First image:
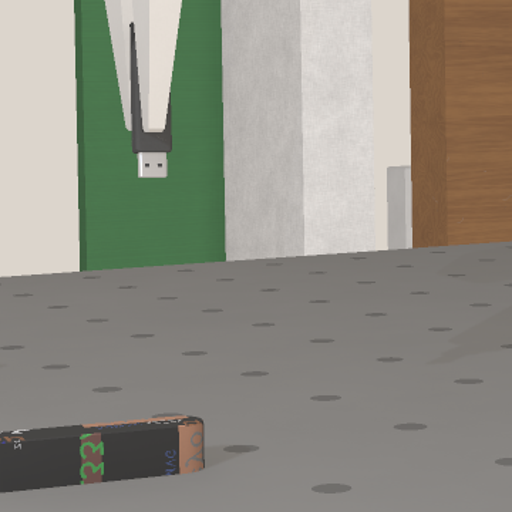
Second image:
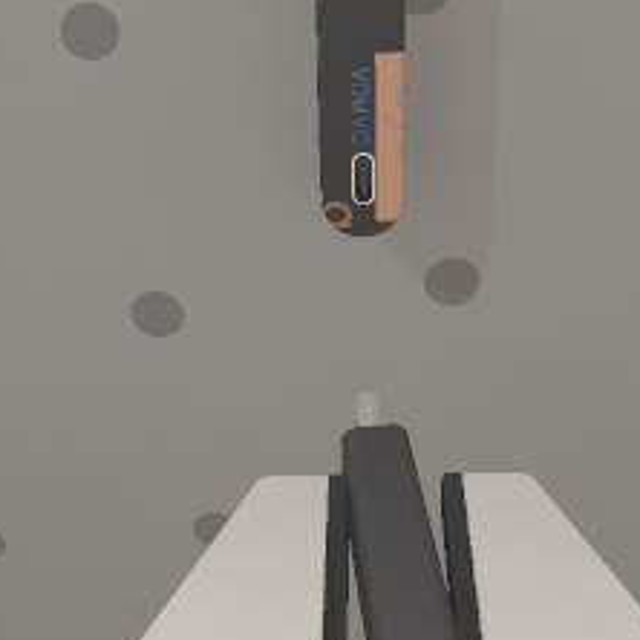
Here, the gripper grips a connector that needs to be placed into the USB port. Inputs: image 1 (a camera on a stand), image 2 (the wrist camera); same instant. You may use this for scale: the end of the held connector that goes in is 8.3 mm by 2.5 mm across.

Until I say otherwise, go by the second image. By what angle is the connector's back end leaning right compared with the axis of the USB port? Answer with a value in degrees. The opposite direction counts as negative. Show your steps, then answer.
Tip at [365, 420]
30 mm back along its center line: [407, 629]
If it were straight, that would be at [366, 625]
The difference has a component of 41.2 px right
At about 11.48 px/mm, that's 41.2 / 11.48 = 3.6 mm
Its back end leans asin(3.6 / 30) = 7° that way, so its tip points left
Answer: 7

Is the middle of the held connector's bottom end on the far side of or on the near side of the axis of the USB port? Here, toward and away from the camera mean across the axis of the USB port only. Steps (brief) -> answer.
The second image: tip at [365, 420], USB port at [363, 179]
The first image: tip at [152, 177], USB port at [164, 421]
Let g be the gap along the axis, d the offset away from the second image's camera, and s the offset to the right in the second image
s ≈ 0.0 mm
In the second image it looks 26.3 mm out along the axis: 0.41 g + 0.91 d = 26.3
In the first image it looks 67.8 mm out along the axis: 0.98 g + 0.05 d + 0.19 s = 67.8
Solving: g = 69.3 mm, d = -2.3 mm
Answer: Near side
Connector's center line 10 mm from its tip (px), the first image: [151, 141]
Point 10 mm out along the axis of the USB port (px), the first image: [163, 386]
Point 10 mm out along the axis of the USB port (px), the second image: [363, 204]
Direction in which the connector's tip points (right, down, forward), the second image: [-0.11, -0.48, 0.87]
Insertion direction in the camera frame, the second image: [0.01, -0.46, 0.89]
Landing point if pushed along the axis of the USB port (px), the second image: [363, 168]
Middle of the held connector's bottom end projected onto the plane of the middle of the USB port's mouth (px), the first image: [157, 422]

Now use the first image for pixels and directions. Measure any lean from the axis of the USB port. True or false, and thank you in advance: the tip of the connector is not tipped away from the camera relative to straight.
True

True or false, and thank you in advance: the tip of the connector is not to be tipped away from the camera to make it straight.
False

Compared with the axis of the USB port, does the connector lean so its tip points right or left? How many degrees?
0 degrees
